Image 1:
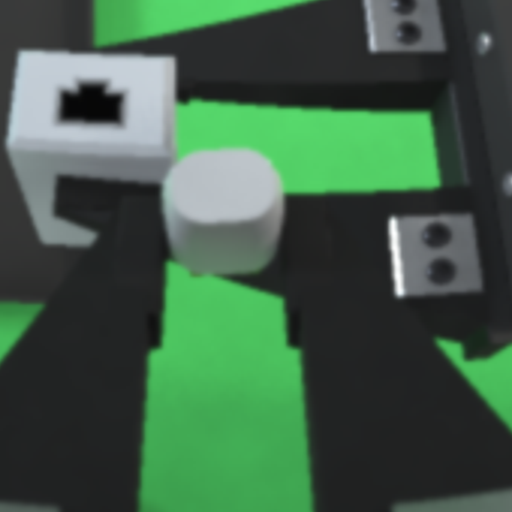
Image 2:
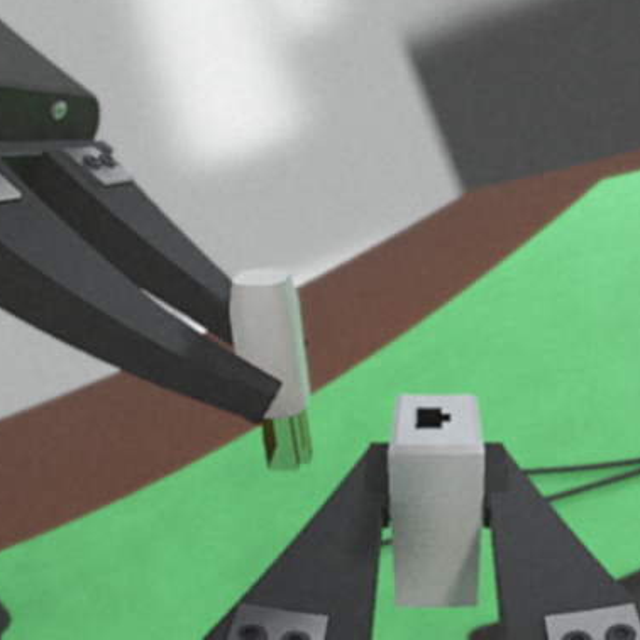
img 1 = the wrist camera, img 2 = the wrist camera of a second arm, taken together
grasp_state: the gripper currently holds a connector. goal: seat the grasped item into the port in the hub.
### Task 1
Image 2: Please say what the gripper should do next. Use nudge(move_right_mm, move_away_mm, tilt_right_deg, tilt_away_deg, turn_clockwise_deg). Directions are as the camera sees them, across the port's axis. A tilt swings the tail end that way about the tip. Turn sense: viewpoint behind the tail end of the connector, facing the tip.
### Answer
nudge(34.1, 20.1, 4, -2, 4)
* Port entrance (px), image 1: (90, 107)
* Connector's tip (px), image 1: (223, 258)
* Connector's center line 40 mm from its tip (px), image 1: (223, 194)
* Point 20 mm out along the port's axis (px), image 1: (82, 59)
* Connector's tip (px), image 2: (287, 458)
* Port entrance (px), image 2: (429, 418)
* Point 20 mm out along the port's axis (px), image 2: (428, 351)
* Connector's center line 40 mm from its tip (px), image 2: (263, 297)
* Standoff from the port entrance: 0.9 mm
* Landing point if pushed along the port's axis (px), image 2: (287, 461)
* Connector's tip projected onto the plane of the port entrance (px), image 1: (223, 259)

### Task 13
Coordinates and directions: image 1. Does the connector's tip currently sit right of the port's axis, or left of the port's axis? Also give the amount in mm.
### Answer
Right, 21.3 mm

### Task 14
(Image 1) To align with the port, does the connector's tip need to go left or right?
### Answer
Left
